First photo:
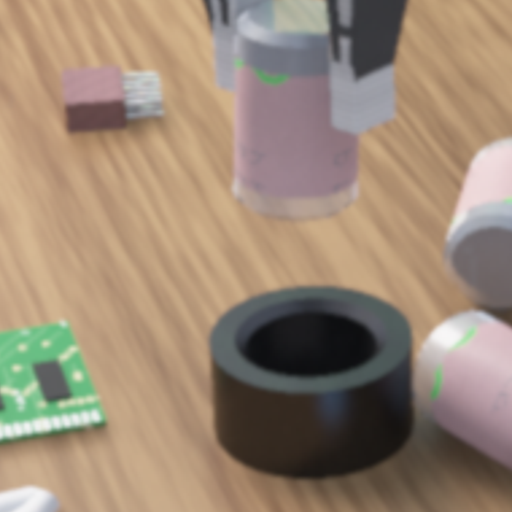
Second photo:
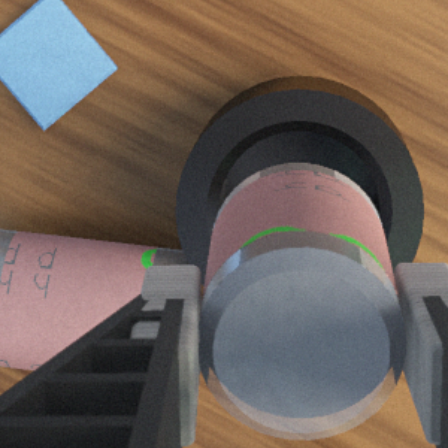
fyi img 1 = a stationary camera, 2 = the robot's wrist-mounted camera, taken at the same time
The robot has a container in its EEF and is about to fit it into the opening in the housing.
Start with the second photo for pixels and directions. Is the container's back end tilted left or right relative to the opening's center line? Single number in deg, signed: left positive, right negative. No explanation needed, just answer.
-1.4
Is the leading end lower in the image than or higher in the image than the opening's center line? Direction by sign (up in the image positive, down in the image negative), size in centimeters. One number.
0.29
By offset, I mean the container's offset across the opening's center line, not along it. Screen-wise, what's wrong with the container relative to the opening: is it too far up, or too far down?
It's too far up on the screen.
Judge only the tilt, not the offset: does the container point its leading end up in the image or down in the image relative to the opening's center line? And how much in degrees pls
6.1° up
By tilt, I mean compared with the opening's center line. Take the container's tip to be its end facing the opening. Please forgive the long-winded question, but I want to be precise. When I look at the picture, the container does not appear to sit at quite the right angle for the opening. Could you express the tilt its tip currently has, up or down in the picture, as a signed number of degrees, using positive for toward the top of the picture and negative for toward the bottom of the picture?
+6.1°
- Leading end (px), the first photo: (295, 200)
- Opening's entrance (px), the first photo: (311, 337)
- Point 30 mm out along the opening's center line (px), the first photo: (306, 207)
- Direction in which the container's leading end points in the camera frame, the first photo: [-0.04, 0.91, 0.41]
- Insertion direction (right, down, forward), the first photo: [0.01, 0.87, 0.50]
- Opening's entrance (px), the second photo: (298, 212)
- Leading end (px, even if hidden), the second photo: (297, 240)
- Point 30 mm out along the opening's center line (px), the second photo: (296, 256)
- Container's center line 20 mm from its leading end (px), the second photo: (299, 292)
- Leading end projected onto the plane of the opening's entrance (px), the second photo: (299, 195)
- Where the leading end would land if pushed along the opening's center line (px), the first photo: (300, 342)
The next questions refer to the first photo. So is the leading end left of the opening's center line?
Yes
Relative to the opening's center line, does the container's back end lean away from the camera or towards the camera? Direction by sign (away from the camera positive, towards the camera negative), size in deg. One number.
5.2
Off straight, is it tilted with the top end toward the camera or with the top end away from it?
Top away
